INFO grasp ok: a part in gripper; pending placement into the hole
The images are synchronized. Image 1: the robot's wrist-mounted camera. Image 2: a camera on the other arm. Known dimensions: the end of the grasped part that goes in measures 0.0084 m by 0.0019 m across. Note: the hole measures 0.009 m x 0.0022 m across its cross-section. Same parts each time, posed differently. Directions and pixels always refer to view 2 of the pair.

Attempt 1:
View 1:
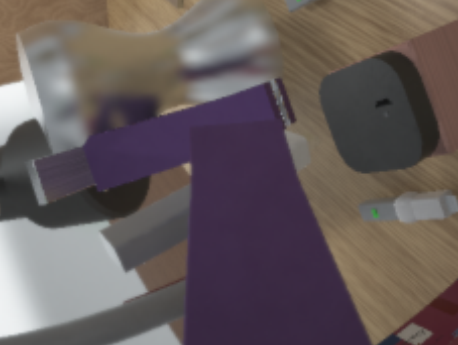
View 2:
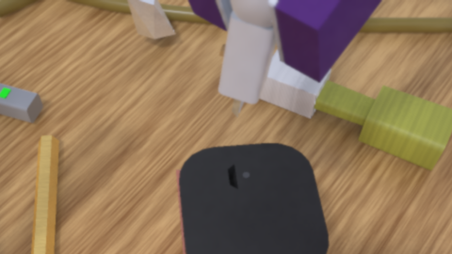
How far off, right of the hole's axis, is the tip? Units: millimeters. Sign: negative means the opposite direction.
0.3
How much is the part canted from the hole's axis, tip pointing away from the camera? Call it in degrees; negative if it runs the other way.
-4

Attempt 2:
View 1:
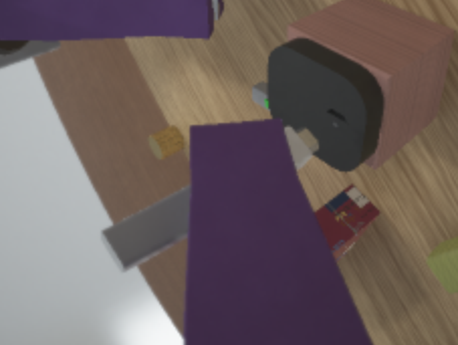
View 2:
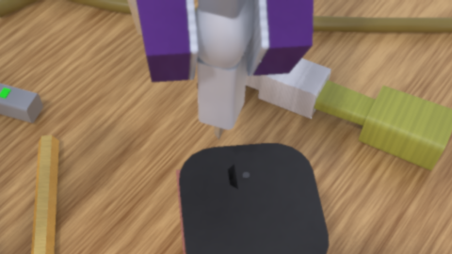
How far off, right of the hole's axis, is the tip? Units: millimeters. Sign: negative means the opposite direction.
-3.8
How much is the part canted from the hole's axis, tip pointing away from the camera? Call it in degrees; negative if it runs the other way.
0

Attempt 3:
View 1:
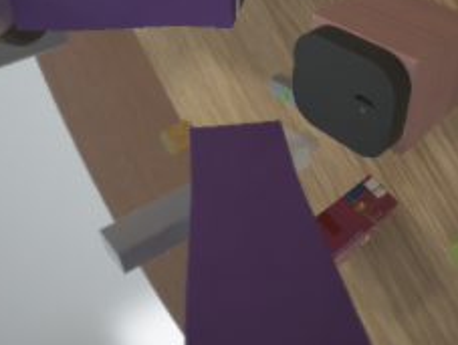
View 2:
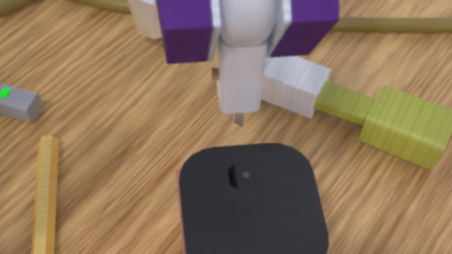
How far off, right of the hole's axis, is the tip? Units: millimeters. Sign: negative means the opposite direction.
0.0
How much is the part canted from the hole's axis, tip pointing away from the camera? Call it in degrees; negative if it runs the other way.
0
